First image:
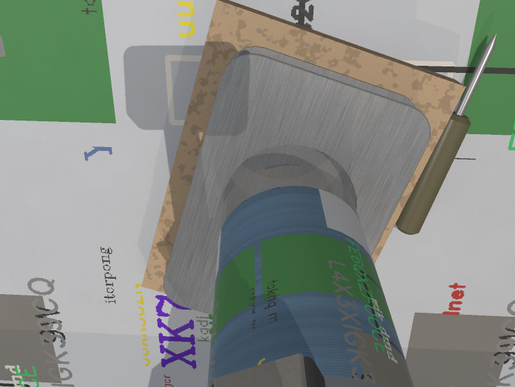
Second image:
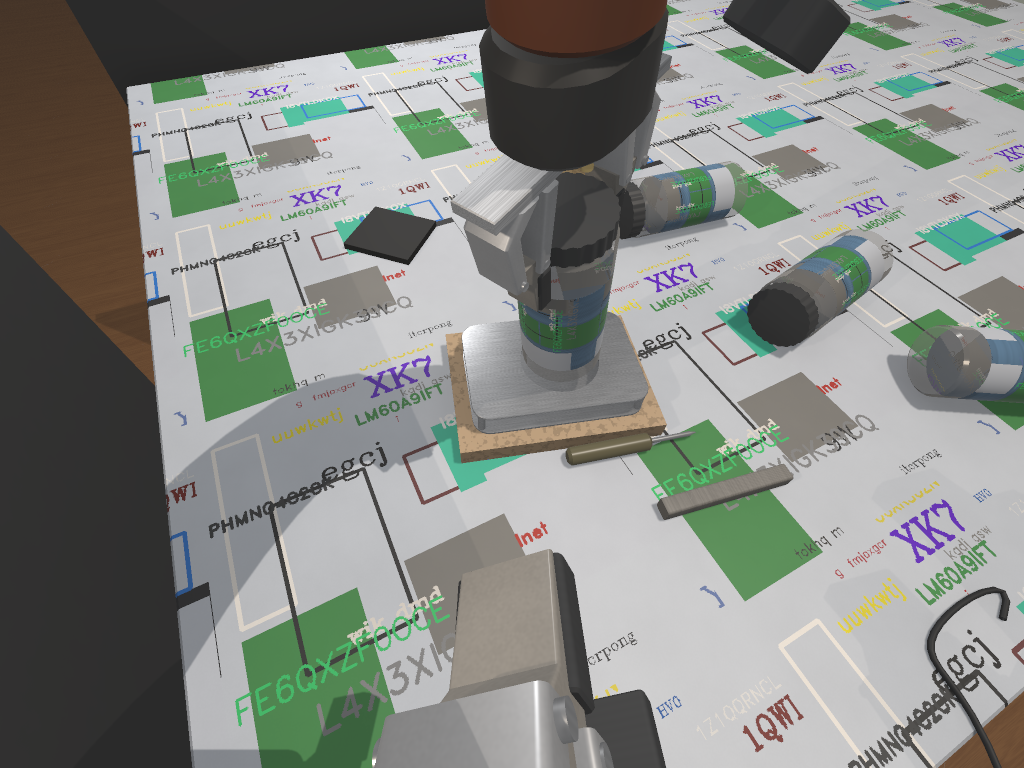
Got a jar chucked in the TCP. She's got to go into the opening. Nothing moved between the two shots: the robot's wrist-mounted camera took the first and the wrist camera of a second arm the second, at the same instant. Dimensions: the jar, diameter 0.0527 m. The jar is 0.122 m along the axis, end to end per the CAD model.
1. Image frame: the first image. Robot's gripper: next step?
Tilt the jar's tail end 4° left and 9° towards the camera, pivoting on its leading end. Shift the jar 1 mm right. Then push it straight in.
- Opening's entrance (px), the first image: (289, 207)
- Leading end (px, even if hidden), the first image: (287, 218)
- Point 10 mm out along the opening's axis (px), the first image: (289, 219)
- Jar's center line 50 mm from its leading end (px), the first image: (299, 318)
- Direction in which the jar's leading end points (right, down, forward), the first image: [-0.02, -0.56, 0.83]
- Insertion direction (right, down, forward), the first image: [0.05, -0.42, 0.90]
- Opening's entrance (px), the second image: (559, 359)
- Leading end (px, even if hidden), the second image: (560, 349)
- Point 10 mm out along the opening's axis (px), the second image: (561, 350)
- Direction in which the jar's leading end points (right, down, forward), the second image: [0.08, 0.48, 0.88]
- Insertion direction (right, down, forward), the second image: [-0.02, 0.59, 0.81]
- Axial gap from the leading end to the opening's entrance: 10 mm
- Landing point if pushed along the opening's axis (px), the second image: (559, 358)
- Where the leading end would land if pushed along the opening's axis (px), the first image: (287, 207)
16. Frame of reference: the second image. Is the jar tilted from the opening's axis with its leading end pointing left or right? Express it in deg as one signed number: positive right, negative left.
4
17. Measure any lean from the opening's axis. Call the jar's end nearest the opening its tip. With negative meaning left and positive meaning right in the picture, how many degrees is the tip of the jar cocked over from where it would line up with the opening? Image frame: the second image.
4°
